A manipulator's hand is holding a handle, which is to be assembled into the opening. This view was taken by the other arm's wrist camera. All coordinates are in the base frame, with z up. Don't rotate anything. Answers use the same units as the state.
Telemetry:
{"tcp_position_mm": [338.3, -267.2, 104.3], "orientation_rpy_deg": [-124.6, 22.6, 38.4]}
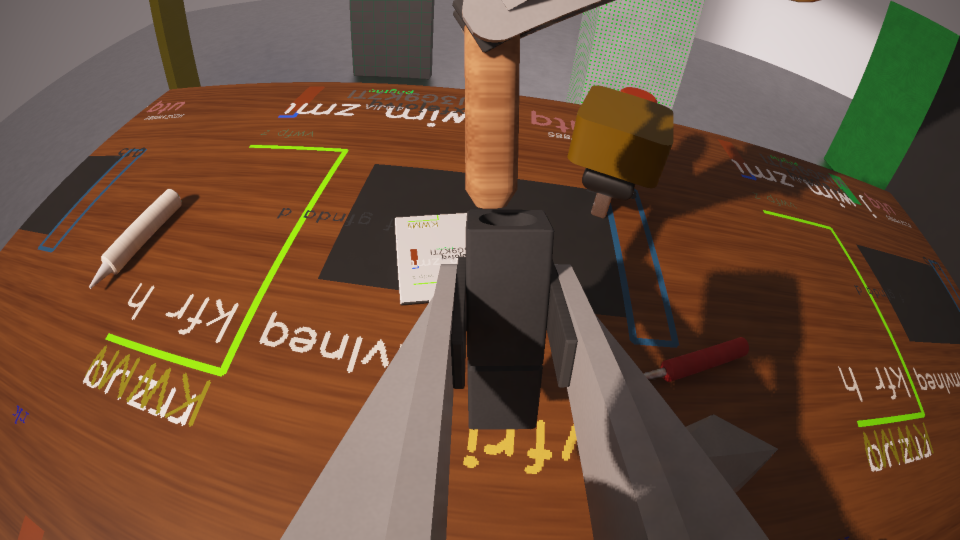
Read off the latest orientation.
[-124.6, 22.6, 38.4]
